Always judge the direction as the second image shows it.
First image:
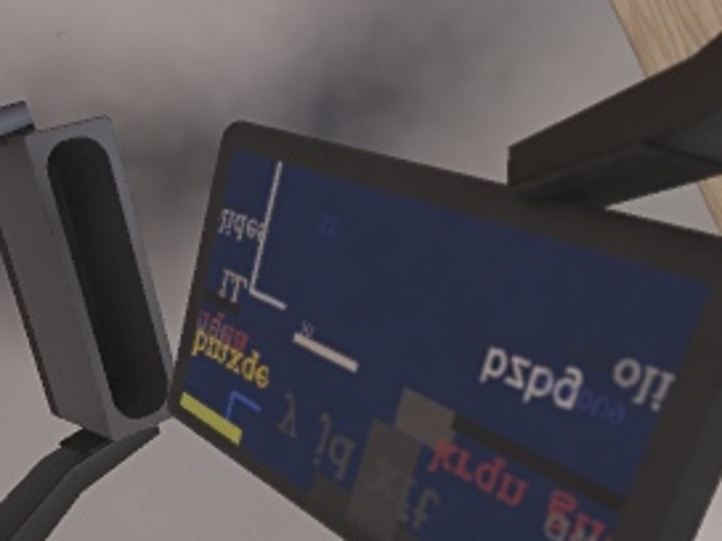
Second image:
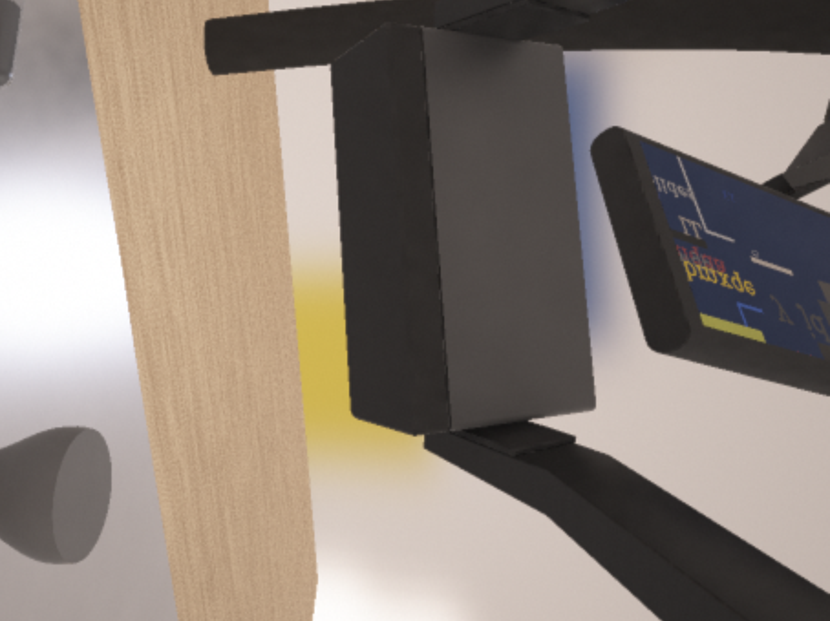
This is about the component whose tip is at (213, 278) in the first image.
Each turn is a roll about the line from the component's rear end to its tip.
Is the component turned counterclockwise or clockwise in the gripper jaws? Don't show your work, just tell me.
Clockwise
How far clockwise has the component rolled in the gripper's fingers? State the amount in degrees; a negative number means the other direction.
+2
